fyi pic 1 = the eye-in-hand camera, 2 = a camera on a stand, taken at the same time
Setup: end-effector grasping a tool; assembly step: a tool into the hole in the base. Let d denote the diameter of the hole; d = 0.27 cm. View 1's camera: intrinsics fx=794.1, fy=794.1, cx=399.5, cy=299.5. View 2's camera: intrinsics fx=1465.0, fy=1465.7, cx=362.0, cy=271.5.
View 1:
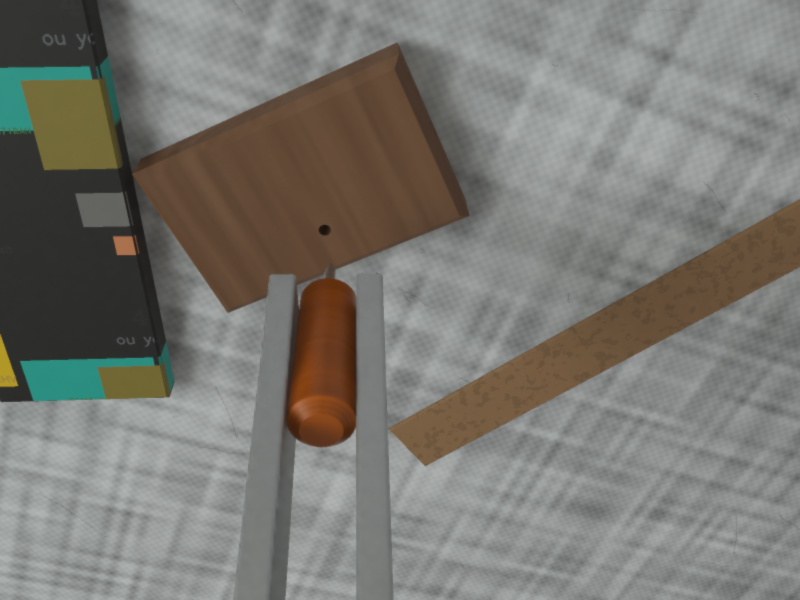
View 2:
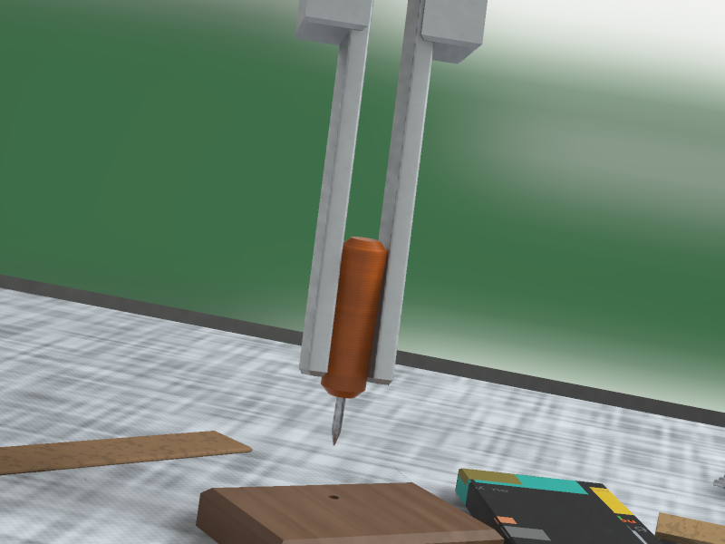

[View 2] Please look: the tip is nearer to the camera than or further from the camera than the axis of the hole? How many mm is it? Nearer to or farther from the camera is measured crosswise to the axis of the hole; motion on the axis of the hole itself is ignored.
further, 1 mm
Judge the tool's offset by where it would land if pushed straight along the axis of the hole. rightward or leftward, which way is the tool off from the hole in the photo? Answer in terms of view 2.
leftward
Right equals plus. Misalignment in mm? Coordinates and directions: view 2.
-2 mm
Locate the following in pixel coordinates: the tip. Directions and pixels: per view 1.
(331, 262)
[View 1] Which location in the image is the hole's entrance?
(324, 230)
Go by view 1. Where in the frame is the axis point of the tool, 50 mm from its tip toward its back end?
(321, 430)
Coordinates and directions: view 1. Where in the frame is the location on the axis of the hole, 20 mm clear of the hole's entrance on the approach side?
(321, 278)
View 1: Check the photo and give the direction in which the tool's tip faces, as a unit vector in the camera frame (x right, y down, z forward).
[-0.04, -0.55, 0.83]
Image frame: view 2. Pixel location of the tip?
(333, 445)
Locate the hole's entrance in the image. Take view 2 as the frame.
(333, 497)
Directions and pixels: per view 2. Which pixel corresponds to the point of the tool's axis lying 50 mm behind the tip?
(365, 240)
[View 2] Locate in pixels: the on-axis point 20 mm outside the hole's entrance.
(346, 416)
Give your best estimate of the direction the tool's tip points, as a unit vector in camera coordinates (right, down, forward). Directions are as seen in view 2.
[-0.15, 0.98, 0.14]
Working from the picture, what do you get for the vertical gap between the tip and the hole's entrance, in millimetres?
12 mm
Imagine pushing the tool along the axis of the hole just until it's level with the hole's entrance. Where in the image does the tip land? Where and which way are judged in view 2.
(326, 495)
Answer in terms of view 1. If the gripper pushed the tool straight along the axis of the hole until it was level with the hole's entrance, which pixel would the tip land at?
(332, 233)
